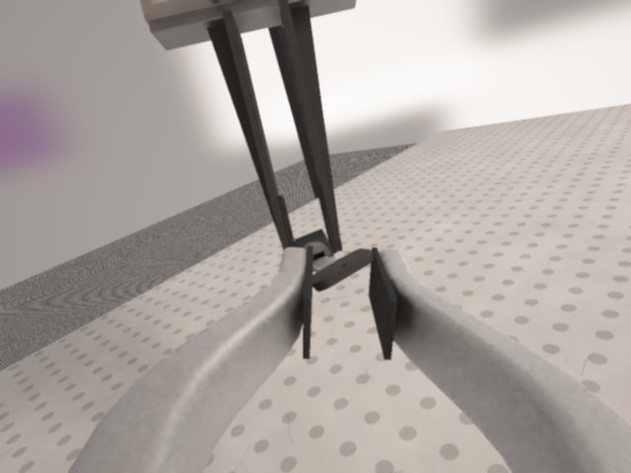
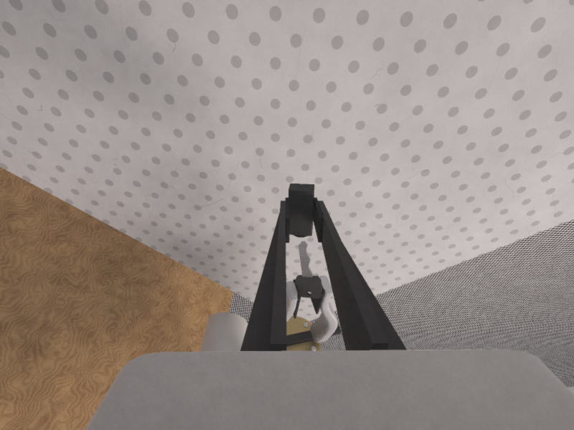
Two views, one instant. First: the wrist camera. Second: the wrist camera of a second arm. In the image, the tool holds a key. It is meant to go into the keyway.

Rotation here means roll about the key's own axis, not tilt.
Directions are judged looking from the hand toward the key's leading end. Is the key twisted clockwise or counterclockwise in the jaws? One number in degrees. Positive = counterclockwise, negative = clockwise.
31
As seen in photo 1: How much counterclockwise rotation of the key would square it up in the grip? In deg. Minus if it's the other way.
-31
